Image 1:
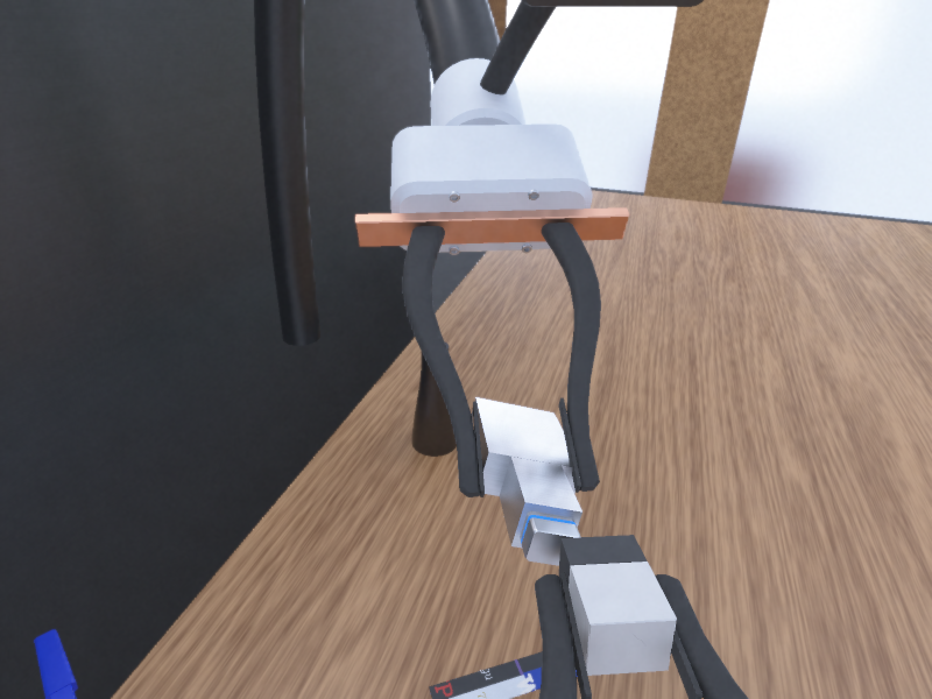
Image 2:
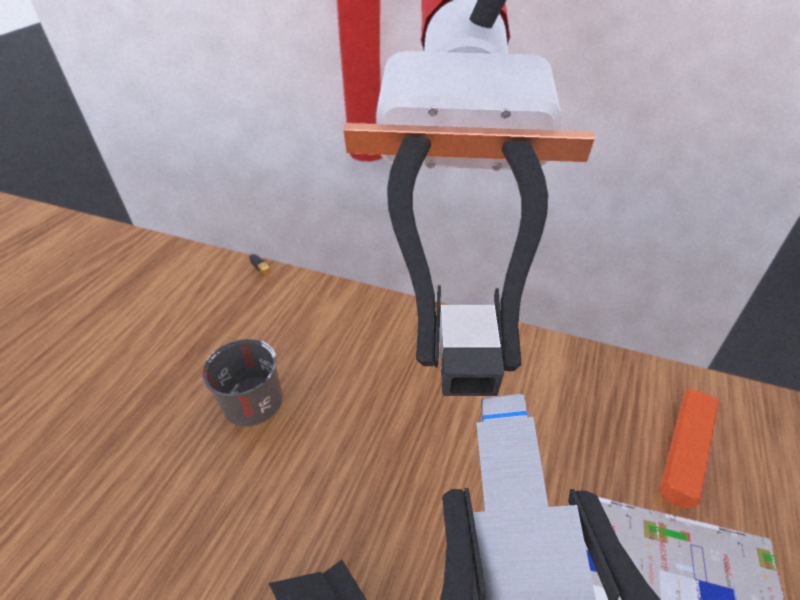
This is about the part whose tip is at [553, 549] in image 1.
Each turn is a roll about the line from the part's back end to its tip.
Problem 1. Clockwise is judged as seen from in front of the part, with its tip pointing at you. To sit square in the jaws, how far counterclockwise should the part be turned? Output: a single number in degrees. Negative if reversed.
15
